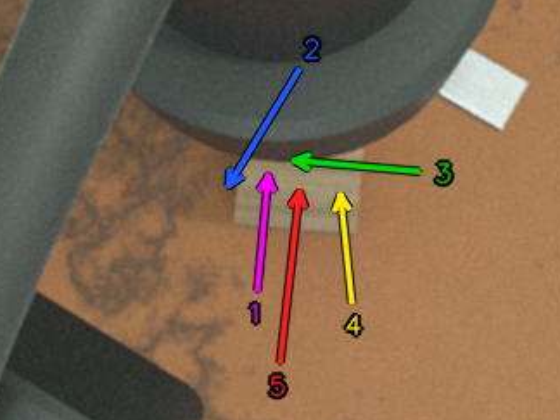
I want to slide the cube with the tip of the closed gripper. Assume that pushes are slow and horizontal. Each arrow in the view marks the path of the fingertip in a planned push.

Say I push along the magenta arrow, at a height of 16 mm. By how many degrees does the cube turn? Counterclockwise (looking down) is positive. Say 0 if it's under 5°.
-38

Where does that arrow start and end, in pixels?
From [257, 289] to [268, 175]
